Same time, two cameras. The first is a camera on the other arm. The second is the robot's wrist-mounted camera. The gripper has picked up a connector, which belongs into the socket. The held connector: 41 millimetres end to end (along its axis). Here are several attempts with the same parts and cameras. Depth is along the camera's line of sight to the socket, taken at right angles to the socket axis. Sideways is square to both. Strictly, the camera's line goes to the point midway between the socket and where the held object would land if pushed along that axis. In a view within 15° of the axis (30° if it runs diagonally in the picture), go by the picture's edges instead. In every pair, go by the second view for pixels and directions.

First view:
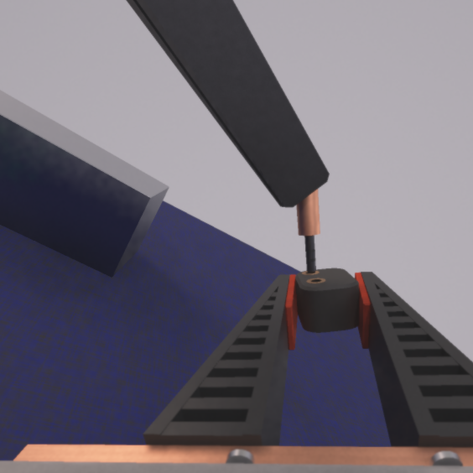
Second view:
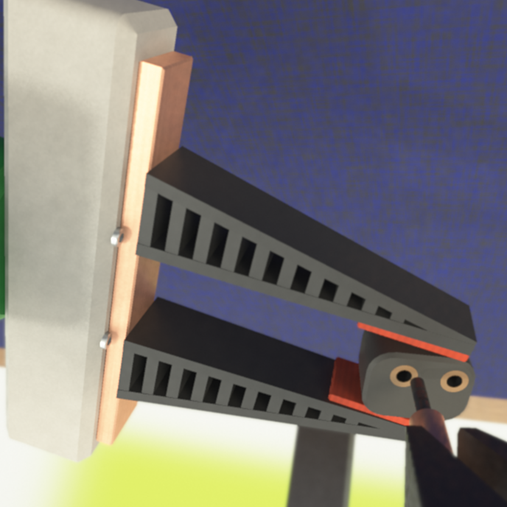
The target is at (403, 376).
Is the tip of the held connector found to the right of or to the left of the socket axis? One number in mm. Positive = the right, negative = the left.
2.8
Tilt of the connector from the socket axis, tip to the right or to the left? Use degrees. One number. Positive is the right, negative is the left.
0
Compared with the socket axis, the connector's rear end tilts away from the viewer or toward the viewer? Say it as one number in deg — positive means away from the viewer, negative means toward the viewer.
0
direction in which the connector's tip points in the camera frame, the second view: [0.07, -0.47, 0.88]

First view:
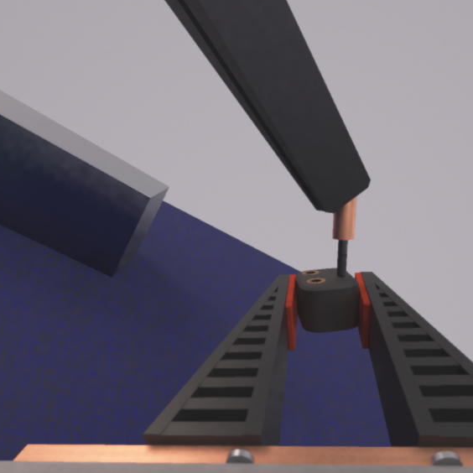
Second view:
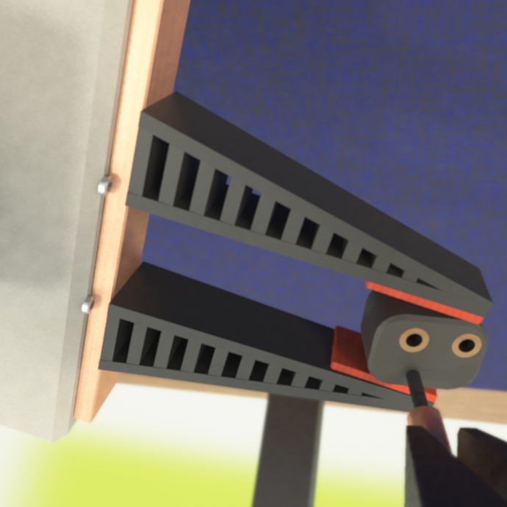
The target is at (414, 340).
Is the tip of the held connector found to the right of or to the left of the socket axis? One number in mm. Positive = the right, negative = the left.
-2.9
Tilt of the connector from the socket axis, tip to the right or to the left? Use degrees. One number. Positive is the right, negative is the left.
2
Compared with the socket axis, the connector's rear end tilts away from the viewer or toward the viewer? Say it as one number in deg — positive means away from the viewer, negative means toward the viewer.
5
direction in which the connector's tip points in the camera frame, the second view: [0.02, -0.54, 0.84]

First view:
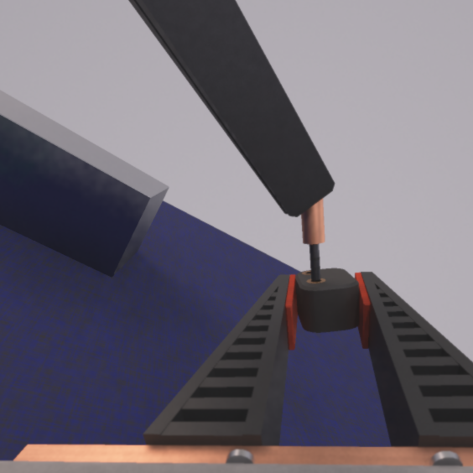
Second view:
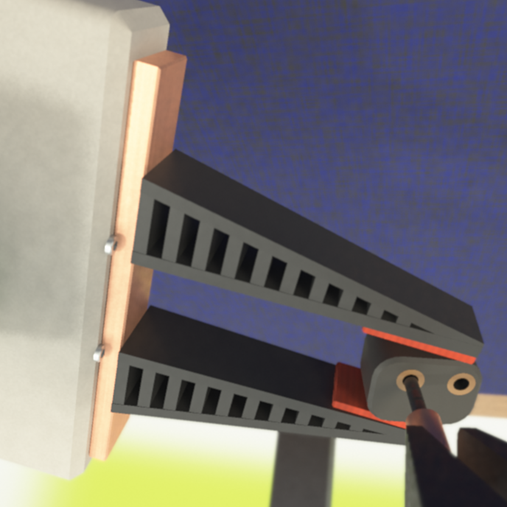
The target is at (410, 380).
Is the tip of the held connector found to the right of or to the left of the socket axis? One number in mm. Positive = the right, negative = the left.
0.0
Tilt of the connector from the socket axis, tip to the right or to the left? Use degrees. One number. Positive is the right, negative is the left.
0
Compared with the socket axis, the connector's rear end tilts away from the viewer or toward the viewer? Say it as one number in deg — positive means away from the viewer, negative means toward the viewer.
0
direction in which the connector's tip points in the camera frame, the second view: [0.02, -0.47, 0.88]

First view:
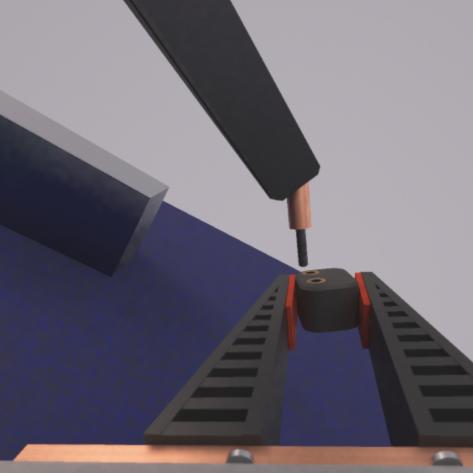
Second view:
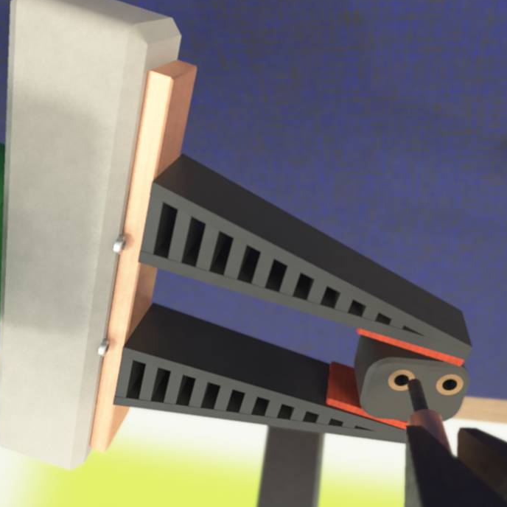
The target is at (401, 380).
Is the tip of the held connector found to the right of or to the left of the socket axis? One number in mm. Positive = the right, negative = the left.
2.8
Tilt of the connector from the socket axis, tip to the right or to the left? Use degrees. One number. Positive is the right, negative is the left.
1
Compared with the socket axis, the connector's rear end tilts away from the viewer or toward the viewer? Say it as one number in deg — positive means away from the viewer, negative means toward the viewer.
-2
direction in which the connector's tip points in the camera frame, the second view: [0.05, -0.45, 0.89]
